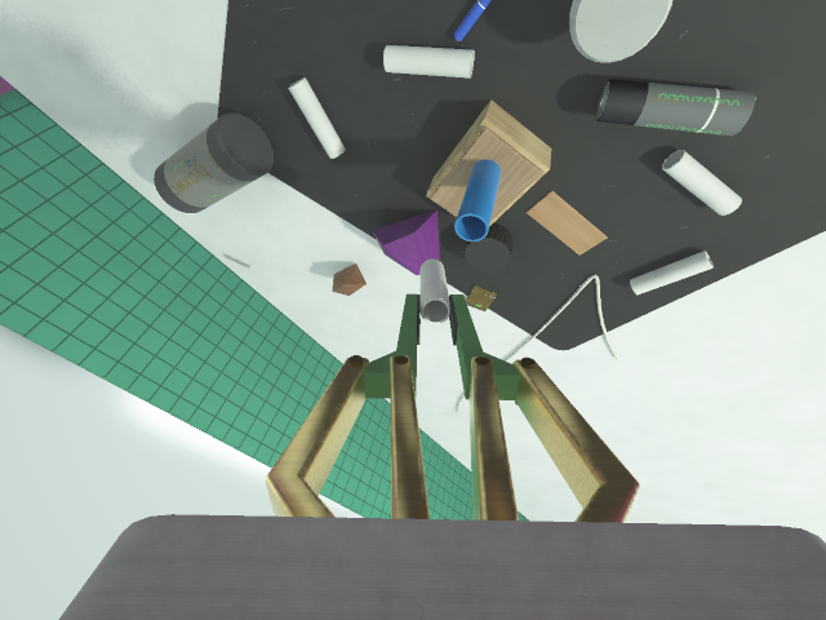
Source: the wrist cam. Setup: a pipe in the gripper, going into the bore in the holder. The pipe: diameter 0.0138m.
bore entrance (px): (471, 228)
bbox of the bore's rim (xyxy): [456, 216, 486, 239]
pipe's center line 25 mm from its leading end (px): (433, 287)
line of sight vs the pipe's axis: 21°
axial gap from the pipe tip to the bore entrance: 17 mm
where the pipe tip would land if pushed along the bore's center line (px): (438, 251)
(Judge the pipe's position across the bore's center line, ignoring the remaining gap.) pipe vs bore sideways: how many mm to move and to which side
14 mm, right
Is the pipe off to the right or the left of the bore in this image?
The left
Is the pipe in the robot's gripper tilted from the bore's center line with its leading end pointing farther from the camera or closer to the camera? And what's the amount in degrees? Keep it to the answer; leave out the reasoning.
26° farther
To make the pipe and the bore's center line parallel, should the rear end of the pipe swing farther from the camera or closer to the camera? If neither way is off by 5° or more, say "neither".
farther
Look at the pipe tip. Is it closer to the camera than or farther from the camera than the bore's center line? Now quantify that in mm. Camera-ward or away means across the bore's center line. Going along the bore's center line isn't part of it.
23 mm farther
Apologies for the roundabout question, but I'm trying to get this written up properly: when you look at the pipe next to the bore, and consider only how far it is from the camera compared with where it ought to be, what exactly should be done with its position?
Move it closer to the camera
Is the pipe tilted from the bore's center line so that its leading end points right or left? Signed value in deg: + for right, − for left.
-9
